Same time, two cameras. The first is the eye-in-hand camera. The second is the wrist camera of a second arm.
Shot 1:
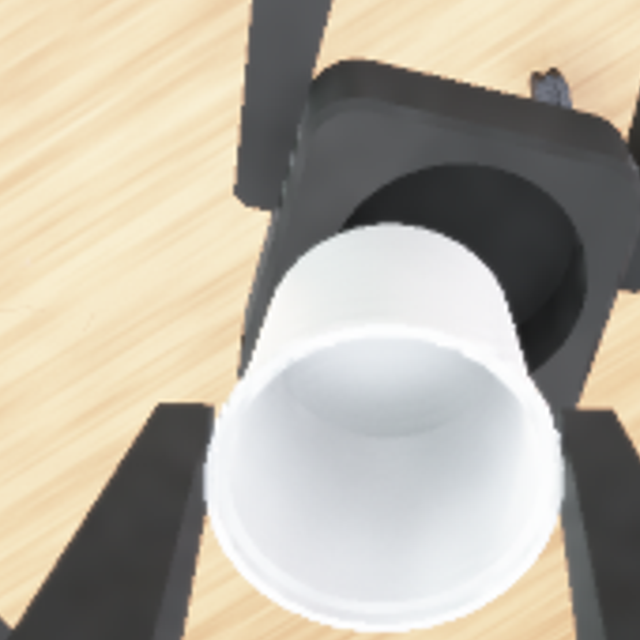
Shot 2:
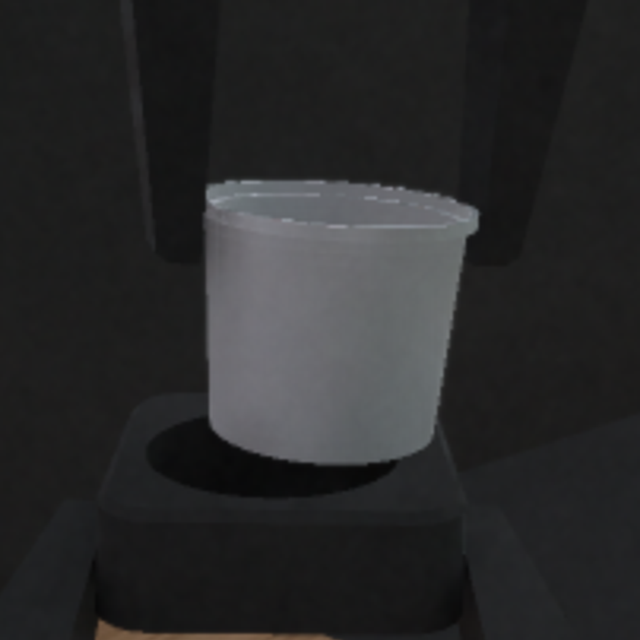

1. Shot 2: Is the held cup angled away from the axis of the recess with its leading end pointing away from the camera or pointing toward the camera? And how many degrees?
0°

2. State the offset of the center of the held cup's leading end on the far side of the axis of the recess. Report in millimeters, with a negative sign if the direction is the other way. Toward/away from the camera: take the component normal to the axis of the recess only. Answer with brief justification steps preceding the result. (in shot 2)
Shot 2: leading end at (321, 423), recess at (273, 449)
Shot 1: leading end at (389, 334), recess at (457, 283)
Let g be the gap along the axis, d the offset away from shot 2's camera, and s the offset to the right in shot 2
s ≈ 7.0 mm
In shot 2 it looks 3.9 mm out along the axis: 0.94 g + 0.34 d - 0.01 s = 3.9
In shot 1 it looks 5.6 mm out along the axis: 0.49 g + 0.8 d - 0.35 s = 5.6
Solving: g = 0.7 mm, d = 9.6 mm
Answer: 9.6

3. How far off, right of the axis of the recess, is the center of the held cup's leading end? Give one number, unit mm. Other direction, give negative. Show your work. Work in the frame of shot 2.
Leading end at (321, 423), recess at (273, 449)
Gap along the axis ≈ 0.8 mm
Pushed straight in, it lands at (321, 429)
Its miss has a component of 47.5 px right
Scale that way ≈ 6.78 px/mm
Offset = 47.5 / 6.78 = 7.0 mm
Answer: 7.0

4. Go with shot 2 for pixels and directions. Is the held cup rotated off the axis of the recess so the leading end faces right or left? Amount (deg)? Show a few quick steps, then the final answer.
Leading end at (321, 423)
30 mm back along its center line: (335, 228)
If it were straight, that would be at (327, 228)
The difference has a component of 7.9 px right
At about 6.72 px/mm, that's 7.9 / 6.72 = 1.2 mm
Its tail end leans asin(1.2 / 30) = 2° that way, so its leading end points left
Answer: 2° left
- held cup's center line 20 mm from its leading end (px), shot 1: (387, 416)
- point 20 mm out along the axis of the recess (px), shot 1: (467, 362)
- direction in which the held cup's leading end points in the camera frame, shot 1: [-0.05, -0.31, 0.95]
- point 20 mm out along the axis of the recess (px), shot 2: (276, 313)
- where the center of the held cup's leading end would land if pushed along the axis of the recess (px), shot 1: (389, 331)

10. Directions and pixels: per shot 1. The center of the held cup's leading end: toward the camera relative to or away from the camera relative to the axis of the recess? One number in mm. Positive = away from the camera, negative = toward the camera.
6.5
